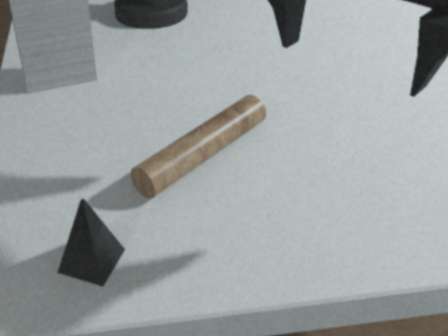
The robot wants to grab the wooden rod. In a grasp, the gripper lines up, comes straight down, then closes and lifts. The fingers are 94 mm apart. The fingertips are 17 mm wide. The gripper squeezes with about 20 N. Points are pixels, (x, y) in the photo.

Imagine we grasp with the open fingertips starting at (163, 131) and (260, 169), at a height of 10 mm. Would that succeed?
Yes.
